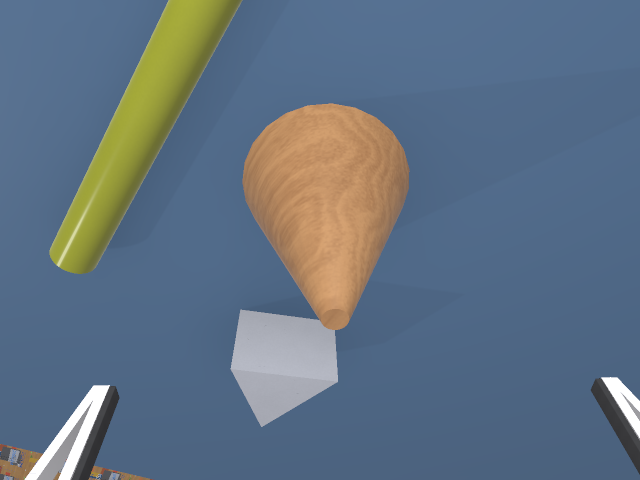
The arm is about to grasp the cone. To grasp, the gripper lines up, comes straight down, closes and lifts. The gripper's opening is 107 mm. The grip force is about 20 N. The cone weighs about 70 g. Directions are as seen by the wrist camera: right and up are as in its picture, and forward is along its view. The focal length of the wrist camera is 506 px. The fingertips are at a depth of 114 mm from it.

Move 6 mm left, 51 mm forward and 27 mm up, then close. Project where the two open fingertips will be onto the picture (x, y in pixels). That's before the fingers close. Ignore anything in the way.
[162, 261] and [490, 257]

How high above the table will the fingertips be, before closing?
55 mm

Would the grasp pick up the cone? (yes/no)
yes

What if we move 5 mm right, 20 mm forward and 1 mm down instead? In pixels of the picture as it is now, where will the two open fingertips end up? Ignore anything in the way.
[166, 372] and [568, 365]

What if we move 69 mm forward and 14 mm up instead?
[194, 294] and [490, 291]

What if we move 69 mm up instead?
[118, 81] and [592, 78]

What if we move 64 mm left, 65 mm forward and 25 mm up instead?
[10, 264] and [314, 260]
